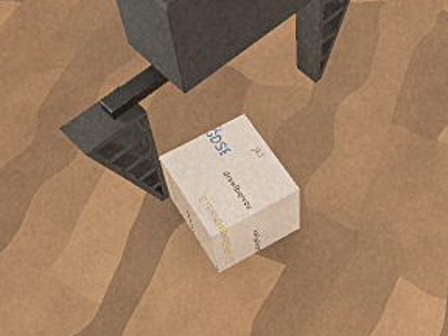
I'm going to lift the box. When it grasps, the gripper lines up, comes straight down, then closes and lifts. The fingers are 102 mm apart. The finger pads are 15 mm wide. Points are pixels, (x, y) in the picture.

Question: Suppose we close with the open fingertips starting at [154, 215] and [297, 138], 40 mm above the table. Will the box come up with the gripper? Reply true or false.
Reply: true
